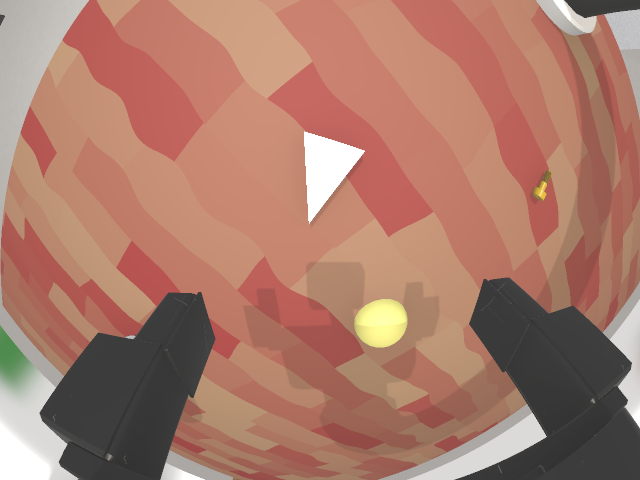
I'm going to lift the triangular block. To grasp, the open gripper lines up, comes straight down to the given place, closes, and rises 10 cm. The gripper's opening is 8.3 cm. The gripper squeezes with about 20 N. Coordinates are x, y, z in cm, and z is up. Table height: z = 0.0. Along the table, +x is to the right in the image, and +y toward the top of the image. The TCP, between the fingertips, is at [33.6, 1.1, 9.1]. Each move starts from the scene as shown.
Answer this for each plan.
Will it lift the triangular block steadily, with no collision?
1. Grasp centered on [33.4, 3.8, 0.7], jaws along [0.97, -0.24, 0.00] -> Yes
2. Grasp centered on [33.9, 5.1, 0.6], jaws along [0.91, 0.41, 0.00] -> Yes
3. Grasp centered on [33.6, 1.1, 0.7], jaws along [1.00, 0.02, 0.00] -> Yes
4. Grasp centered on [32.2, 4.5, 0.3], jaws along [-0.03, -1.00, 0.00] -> Yes
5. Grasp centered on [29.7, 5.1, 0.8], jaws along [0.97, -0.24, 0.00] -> No
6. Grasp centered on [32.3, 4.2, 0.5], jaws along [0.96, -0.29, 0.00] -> Yes
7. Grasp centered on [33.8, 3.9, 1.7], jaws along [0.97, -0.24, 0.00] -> No
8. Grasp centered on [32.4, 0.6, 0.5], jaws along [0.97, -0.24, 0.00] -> Yes
